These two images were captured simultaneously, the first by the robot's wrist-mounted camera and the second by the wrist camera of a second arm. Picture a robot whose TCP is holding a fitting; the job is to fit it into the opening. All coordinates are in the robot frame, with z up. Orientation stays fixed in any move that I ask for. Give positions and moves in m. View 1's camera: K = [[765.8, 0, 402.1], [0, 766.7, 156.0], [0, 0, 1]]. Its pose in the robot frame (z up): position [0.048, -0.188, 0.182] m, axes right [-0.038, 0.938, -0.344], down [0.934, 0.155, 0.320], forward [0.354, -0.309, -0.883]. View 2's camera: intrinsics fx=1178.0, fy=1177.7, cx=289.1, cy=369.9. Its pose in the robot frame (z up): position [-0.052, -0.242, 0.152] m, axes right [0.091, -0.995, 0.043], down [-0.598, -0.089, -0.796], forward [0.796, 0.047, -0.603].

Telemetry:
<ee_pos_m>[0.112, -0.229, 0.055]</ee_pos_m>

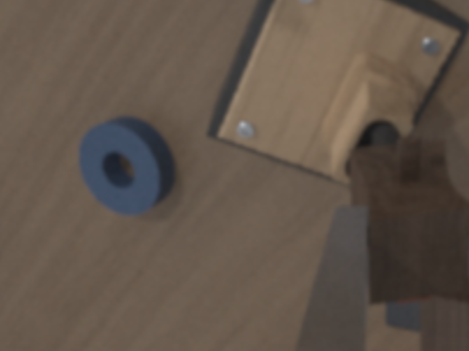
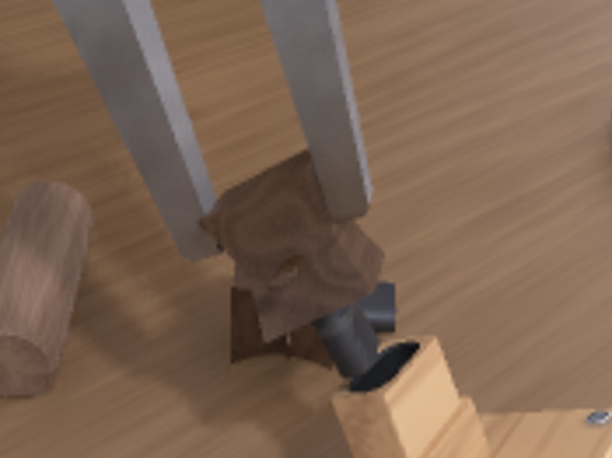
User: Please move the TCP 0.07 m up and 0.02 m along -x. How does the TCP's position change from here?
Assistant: [-0.020, 0.000, 0.070]
